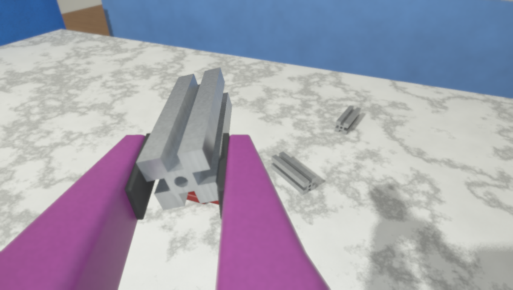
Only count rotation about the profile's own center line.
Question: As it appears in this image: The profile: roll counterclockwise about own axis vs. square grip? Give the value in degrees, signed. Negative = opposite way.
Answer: 13
